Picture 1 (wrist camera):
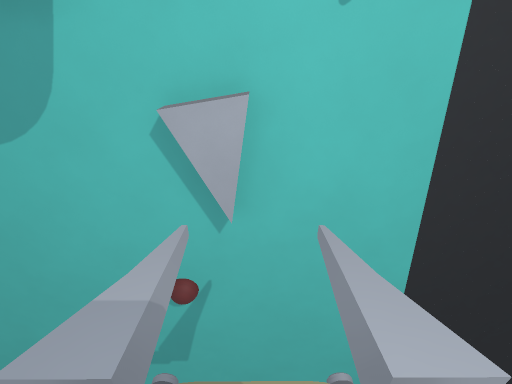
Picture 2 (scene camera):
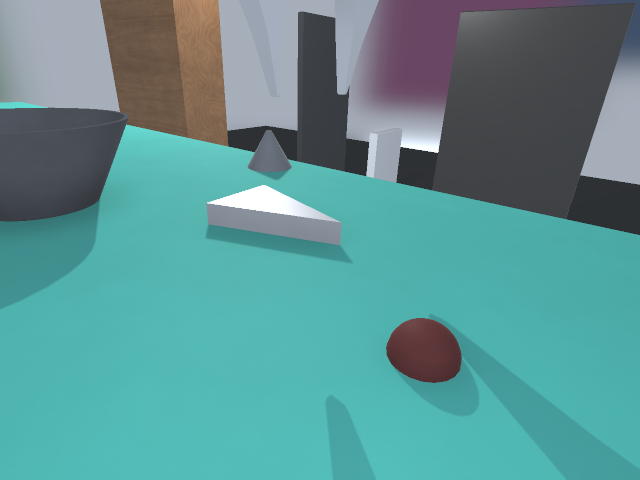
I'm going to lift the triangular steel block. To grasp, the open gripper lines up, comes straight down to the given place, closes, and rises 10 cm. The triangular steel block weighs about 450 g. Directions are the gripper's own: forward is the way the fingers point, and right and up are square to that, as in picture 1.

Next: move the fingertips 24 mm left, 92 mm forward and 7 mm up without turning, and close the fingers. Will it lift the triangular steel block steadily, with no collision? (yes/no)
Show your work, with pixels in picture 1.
Open fingertips: (183, 154) and (264, 154)
Their height above the table: 3 mm
Way in: clear.
The fingers overlap it by 14 mm from their tips.
Width at the pads: 40 mm
Once gripped, the pads press on it about 20° from head-on.
Weight: about 450 g
Center of mass: (215, 146), 9 mm horizontally from the middle of where it's gripped
The pads can hold that.
Answer: yes

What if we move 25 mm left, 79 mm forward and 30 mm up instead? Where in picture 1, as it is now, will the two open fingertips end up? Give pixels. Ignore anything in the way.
(172, 130) and (263, 130)

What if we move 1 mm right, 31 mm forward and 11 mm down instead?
(203, 214) and (306, 214)
